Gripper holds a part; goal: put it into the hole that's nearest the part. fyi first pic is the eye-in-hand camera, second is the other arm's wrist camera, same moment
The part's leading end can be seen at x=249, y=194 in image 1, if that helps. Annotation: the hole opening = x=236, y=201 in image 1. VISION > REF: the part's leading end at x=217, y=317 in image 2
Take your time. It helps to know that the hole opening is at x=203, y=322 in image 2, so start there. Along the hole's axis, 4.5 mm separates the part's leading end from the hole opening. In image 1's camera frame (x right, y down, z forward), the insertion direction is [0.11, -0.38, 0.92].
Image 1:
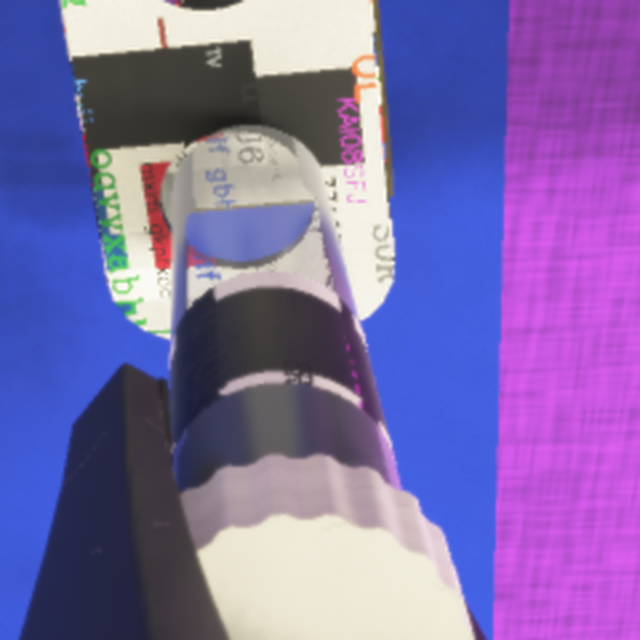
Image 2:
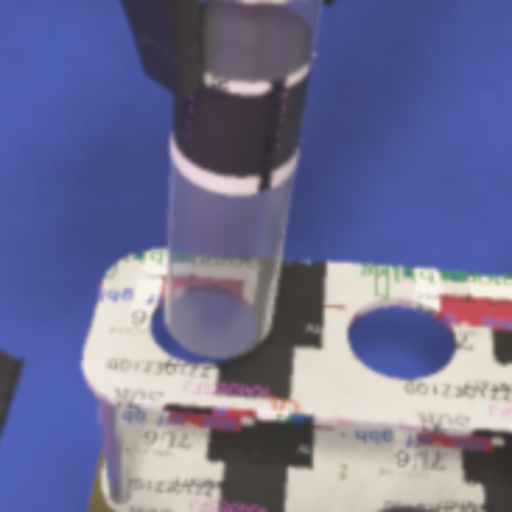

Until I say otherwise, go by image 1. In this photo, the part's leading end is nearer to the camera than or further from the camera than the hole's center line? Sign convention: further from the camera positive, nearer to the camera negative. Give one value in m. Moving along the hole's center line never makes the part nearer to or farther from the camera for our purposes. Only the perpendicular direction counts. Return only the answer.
-0.004
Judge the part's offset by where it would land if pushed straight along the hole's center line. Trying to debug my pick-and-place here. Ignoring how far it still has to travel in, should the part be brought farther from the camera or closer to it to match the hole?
Farther
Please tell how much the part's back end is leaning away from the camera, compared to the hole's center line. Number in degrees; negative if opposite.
-5
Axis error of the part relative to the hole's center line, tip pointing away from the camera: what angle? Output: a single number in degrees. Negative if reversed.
5
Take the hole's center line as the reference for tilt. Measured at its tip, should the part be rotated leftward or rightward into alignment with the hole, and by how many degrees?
Rightward, 3°
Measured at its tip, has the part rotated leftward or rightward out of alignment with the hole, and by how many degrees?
Leftward, 3°
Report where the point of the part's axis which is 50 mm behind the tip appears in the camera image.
x=269, y=368
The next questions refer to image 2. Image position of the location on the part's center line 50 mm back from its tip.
x=235, y=141
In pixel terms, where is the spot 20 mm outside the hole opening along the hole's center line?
x=200, y=255
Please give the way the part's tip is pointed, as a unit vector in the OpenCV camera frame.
[-0.06, 0.66, 0.75]
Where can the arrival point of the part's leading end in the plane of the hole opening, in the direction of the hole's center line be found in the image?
x=217, y=331
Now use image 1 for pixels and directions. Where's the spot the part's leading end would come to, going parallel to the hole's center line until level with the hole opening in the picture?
x=249, y=180
